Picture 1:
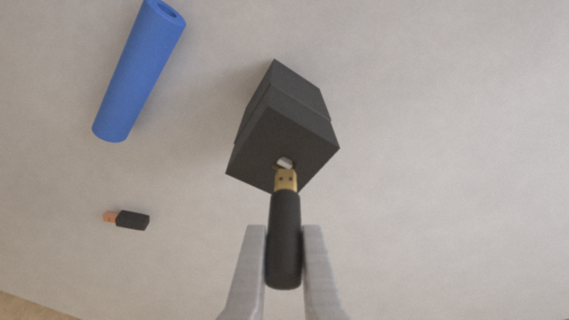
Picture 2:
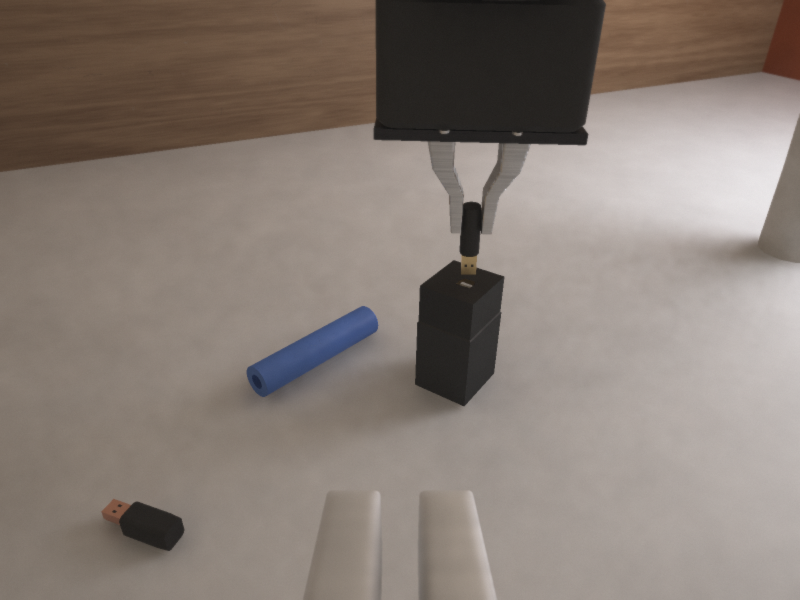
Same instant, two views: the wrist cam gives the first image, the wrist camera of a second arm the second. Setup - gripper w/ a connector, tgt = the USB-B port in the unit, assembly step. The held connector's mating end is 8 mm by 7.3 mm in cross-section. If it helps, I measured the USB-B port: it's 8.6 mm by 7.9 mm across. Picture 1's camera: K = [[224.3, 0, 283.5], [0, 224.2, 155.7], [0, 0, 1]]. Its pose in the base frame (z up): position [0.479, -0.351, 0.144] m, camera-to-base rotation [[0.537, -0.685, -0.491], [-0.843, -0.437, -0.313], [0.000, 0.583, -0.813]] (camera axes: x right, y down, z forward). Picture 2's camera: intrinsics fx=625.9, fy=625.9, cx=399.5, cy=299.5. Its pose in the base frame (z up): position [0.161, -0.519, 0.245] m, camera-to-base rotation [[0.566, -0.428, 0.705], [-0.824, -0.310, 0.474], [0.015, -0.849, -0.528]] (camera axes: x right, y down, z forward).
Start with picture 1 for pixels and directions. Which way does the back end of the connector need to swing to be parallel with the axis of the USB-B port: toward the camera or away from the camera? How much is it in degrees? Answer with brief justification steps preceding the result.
Tip at (285, 175)
30 mm back along its center line: (284, 247)
If it were straight, that would be at (286, 245)
The difference has a component of 2.4 px away from the camera
At about 2.05 px/mm, that's 2.4 / 2.05 = 1.2 mm
Its back end leans asin(1.2 / 30) = 2° that way, so its tip points toward the camera
=> Toward, 2°

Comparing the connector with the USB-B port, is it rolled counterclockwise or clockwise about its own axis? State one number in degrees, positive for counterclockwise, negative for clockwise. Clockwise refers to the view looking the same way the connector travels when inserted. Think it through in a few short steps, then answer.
Across its tip, its midline runs from (275, 175) to (296, 175)
Matched to the USB-B port, that would run from (277, 171) to (294, 179)
So it's rolled about 33° counterclockwise
=> 33
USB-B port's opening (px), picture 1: (284, 165)
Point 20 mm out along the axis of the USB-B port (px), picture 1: (284, 201)
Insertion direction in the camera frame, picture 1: [0.00, -0.58, 0.81]
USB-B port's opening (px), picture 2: (466, 283)
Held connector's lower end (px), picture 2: (468, 271)
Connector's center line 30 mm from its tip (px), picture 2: (470, 222)
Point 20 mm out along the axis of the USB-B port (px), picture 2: (469, 250)
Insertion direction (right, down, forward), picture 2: [-0.02, 0.85, 0.53]
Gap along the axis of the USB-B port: 7.1 mm
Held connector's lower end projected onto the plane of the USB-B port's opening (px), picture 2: (467, 282)
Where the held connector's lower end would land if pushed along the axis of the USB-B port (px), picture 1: (285, 164)

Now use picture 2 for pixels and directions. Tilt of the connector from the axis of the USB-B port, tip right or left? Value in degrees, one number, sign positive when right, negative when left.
1

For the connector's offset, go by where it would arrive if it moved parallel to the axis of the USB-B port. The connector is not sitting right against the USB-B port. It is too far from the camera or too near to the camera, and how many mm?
Too far from the camera, by 0.8 mm.

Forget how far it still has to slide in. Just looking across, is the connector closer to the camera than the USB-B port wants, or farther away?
farther away
